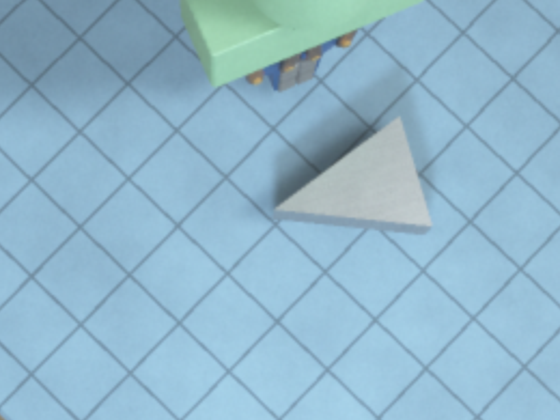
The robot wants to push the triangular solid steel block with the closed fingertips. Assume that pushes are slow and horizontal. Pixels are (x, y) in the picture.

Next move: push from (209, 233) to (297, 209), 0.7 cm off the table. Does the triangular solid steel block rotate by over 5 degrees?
No.
